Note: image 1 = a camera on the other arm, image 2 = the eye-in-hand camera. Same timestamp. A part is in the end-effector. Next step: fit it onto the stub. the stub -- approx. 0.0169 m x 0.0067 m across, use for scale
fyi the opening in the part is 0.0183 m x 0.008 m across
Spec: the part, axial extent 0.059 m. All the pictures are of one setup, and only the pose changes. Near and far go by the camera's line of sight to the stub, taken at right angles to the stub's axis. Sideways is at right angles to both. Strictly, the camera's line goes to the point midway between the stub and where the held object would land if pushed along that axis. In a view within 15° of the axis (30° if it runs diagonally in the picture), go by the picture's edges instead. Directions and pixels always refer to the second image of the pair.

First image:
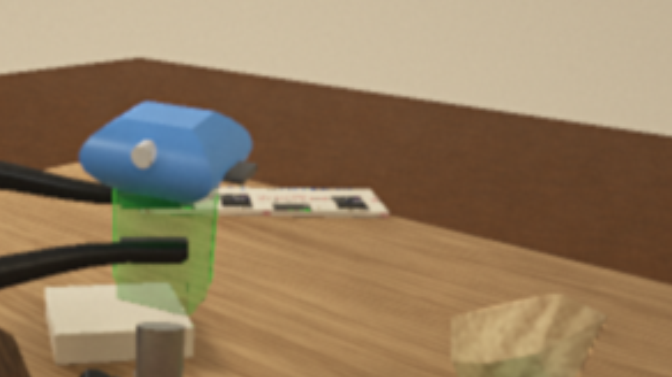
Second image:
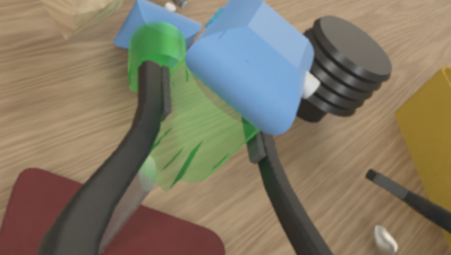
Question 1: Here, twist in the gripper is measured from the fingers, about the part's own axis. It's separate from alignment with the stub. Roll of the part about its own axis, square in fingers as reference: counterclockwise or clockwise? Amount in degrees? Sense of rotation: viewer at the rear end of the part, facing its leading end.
26° clockwise
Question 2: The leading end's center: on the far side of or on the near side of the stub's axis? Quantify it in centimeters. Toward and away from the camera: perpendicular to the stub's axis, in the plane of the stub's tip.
0.01 cm to the near side
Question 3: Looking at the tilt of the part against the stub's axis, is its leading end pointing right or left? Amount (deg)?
6° left
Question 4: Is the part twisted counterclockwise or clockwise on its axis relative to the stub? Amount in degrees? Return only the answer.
22° clockwise

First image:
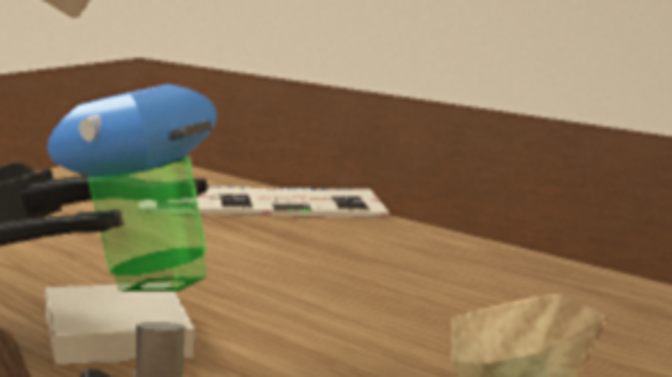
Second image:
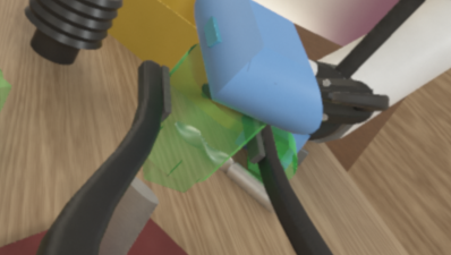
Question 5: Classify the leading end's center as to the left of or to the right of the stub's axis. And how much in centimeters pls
0.00 cm
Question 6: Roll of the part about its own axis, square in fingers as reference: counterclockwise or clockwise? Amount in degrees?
4° counterclockwise
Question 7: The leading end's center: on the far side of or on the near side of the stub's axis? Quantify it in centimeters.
0.00 cm
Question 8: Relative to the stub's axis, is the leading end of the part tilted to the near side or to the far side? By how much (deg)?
12° to the far side
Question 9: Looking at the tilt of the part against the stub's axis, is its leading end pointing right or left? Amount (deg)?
10° left
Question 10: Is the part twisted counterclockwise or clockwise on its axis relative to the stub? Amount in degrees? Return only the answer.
38° clockwise
